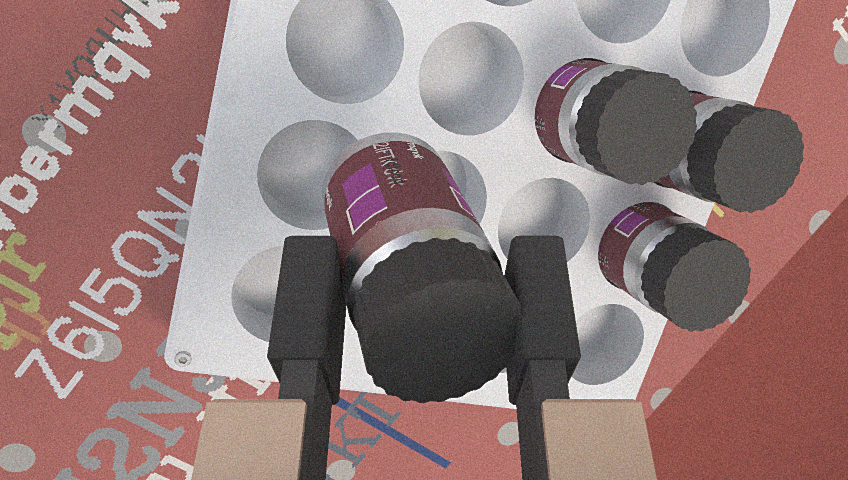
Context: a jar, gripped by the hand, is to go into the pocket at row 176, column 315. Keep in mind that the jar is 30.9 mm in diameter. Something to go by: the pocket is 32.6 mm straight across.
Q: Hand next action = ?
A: Tilt the jar's tail end 15.8 deg up in the image, pivoting on its leading end. Move the jar 14 mm left and 4 mm down in the image. Then slide it straight in.

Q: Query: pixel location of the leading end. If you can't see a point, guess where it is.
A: [384, 186]

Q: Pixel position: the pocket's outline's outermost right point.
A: [370, 173]

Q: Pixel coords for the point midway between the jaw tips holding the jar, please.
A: [423, 267]

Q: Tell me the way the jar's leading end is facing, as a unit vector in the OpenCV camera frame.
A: [-0.24, -0.56, 0.79]

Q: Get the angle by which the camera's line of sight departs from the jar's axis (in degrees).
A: 32.1 deg

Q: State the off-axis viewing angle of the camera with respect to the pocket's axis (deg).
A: 13.9 deg

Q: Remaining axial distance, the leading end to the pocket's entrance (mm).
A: Can't tell exactly when looking along the axis: about 21 to 40 mm. A side view would help.

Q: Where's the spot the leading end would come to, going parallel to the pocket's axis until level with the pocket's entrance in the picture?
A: [362, 159]
